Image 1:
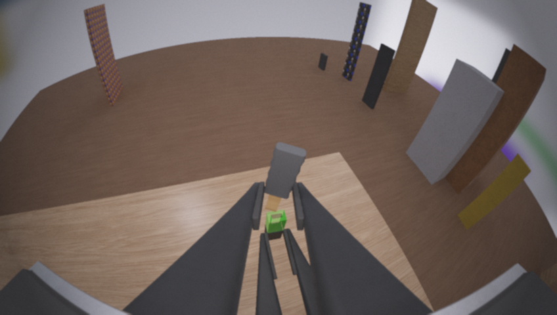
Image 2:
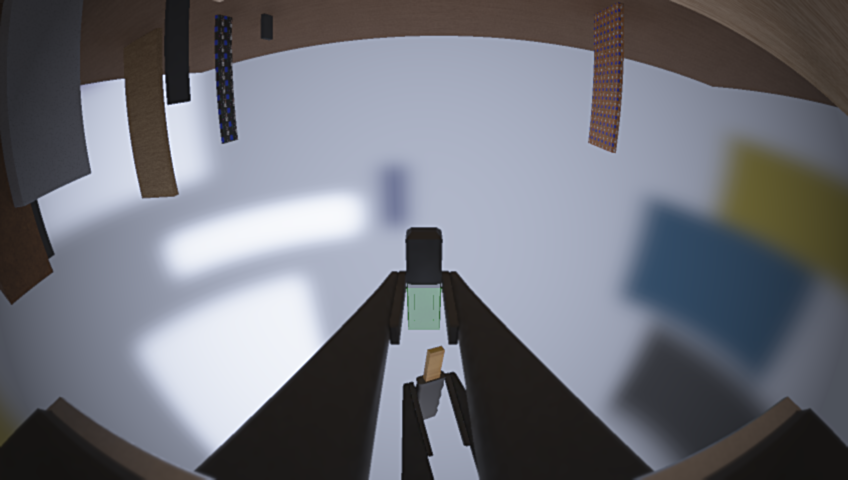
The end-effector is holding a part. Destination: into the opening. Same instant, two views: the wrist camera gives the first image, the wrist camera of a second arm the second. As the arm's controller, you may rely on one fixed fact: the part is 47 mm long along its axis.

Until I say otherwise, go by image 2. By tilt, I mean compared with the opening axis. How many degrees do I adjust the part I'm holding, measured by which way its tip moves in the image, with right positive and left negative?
-6°
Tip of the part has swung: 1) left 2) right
2
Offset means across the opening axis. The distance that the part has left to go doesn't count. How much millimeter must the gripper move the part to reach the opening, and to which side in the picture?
4.7 mm to the left
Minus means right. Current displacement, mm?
-4.7 mm
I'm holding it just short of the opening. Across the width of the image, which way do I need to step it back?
To the left.
